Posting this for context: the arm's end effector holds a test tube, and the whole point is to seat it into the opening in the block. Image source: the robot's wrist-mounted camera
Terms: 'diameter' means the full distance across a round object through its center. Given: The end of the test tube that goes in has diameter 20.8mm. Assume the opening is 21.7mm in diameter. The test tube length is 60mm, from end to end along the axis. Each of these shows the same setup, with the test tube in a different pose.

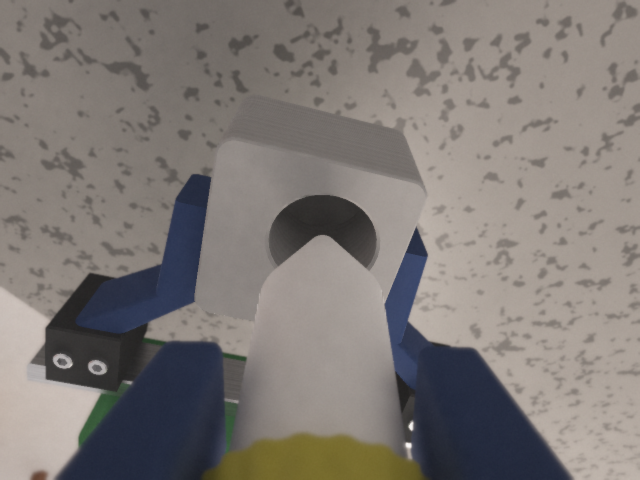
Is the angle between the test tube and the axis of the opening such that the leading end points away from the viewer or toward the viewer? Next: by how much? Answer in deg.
0 degrees
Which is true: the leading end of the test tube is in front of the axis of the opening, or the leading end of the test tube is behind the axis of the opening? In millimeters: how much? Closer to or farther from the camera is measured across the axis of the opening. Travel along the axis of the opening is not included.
0.0 mm
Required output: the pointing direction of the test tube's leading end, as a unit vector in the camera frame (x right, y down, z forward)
[0.02, -0.52, 0.85]
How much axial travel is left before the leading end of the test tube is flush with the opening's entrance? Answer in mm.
0.4 mm

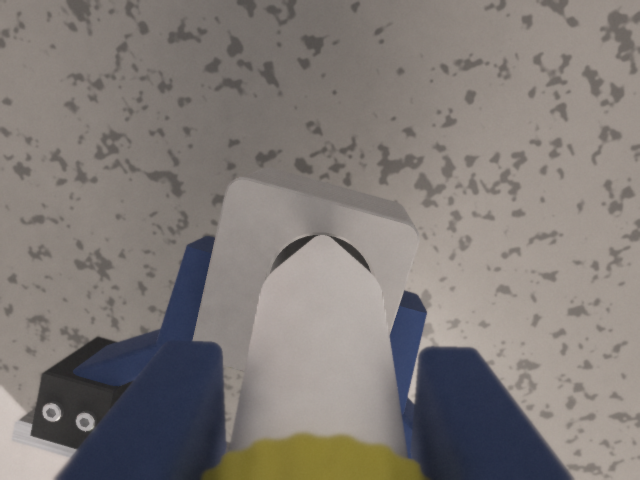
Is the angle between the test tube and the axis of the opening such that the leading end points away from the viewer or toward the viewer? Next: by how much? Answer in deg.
18 degrees toward
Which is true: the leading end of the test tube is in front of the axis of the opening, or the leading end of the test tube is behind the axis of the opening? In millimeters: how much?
8.8 mm in front
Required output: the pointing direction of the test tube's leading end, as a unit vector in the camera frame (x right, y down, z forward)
[0.02, -0.52, 0.85]
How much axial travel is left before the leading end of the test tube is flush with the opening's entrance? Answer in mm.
1.5 mm
